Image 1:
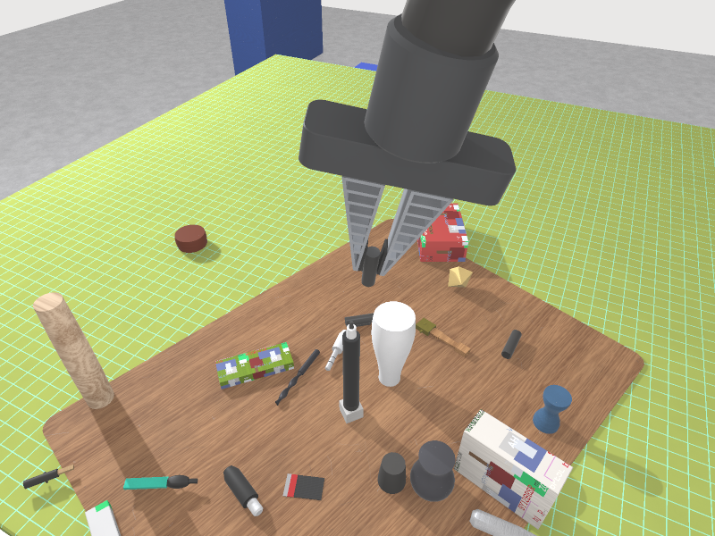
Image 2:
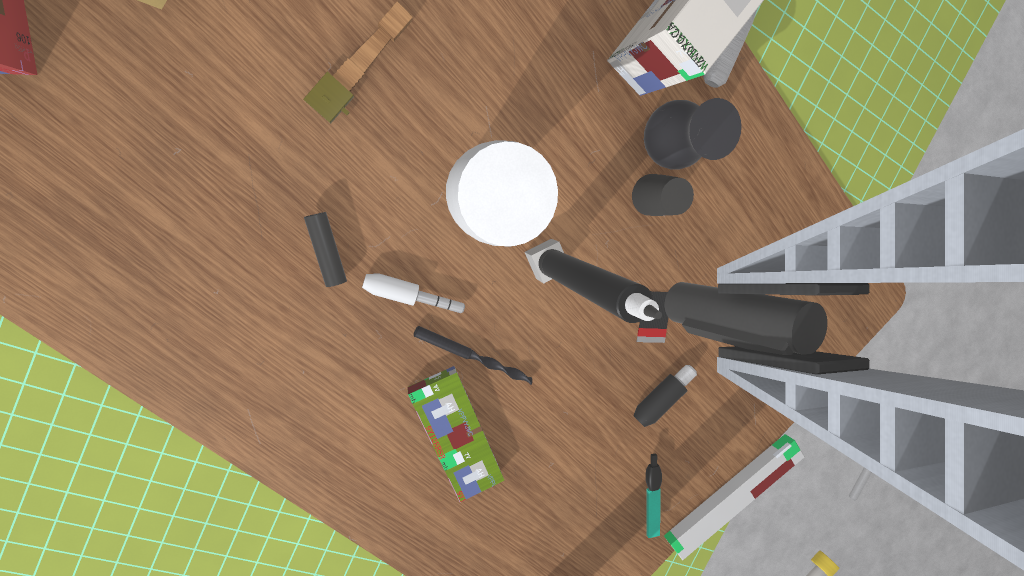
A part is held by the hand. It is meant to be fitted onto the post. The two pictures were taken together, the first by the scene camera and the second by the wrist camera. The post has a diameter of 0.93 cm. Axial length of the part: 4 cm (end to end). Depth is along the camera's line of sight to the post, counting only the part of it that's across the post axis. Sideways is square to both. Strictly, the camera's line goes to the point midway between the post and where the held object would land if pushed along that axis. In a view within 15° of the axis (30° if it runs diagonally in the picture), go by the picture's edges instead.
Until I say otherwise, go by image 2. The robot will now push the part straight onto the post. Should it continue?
Not yet. Swing the part's tail end 8.2° toward the bottom of the picture and 8.6° nearer to the camera, pivoting on its leading end. Shift the part 6.7 mm toward the bottom of the picture and 18.9 mm further from the camera. Then slide it straight on.
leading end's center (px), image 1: (368, 281)
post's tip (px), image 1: (351, 321)
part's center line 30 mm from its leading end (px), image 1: (371, 259)
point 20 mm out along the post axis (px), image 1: (351, 305)
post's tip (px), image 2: (658, 315)
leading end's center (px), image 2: (679, 302)
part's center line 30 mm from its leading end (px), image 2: (770, 320)
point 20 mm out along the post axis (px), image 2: (689, 330)
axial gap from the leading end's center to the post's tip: 35.0 mm
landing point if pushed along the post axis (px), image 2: (625, 279)
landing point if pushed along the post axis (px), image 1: (367, 310)
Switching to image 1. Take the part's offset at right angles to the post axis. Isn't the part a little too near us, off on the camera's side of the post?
No
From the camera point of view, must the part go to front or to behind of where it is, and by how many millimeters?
To front, 14.5 mm
